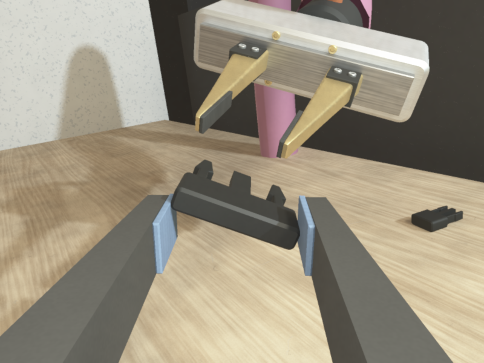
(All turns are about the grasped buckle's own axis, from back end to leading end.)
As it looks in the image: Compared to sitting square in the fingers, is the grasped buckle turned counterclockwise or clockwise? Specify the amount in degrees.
Clockwise, 20.2 degrees
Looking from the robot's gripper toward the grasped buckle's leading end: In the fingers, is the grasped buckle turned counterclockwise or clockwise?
Clockwise
